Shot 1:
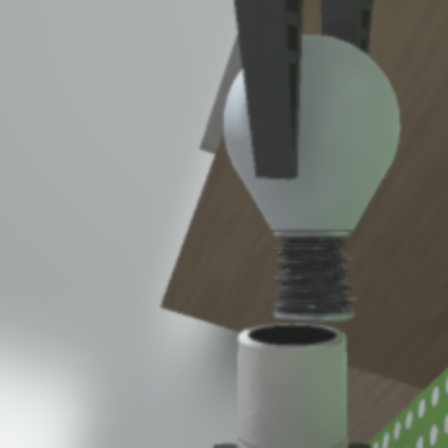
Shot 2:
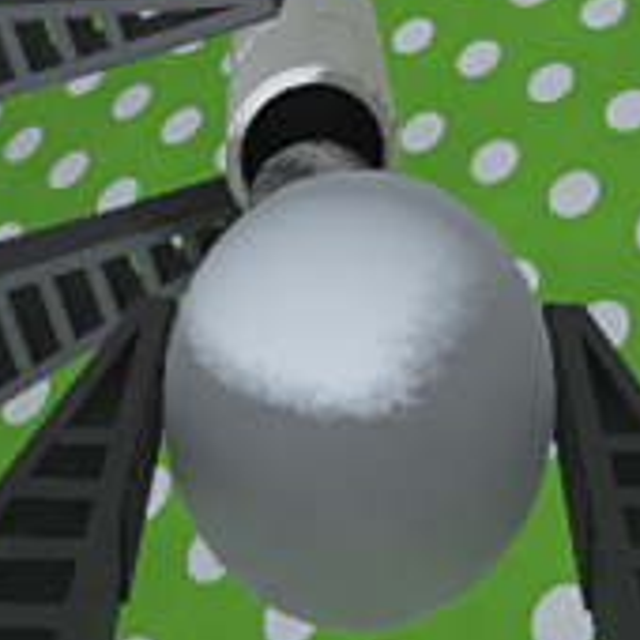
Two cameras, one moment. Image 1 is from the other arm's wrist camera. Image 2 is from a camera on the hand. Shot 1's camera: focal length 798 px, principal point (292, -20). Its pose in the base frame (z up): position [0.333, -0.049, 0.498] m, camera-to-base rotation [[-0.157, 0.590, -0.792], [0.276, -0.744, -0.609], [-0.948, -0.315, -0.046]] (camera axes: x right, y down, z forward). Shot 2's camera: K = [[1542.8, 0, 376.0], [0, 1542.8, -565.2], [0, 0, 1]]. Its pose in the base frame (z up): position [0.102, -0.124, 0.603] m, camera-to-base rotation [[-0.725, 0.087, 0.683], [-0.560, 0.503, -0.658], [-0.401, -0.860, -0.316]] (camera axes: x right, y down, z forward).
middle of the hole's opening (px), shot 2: (313, 155)
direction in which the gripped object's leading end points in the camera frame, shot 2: [-0.16, 0.05, 0.99]
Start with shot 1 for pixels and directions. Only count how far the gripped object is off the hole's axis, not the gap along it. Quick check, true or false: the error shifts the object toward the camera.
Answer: True
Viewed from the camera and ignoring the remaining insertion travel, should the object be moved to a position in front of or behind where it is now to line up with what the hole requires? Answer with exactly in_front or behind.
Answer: behind
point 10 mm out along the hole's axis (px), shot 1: (292, 282)
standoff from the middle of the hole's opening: 3.7 mm
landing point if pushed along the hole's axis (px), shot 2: (312, 193)
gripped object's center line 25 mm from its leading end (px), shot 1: (312, 189)
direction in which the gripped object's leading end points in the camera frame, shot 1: [0.00, 0.96, -0.29]
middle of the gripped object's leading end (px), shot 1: (313, 317)
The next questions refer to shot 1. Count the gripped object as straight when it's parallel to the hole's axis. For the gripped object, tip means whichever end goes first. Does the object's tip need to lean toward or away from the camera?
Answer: It needs to lean away from the camera.
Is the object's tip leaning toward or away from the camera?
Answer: It's leaning toward the camera.
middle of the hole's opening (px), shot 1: (292, 334)
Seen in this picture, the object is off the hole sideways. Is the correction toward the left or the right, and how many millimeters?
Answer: Toward the left, 4.4 mm
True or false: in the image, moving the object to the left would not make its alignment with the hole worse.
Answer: True
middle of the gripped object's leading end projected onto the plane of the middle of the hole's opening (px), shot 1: (313, 336)
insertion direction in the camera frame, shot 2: [-0.07, 0.02, 1.00]
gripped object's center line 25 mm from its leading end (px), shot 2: (340, 312)
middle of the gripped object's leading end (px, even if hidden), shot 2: (313, 207)
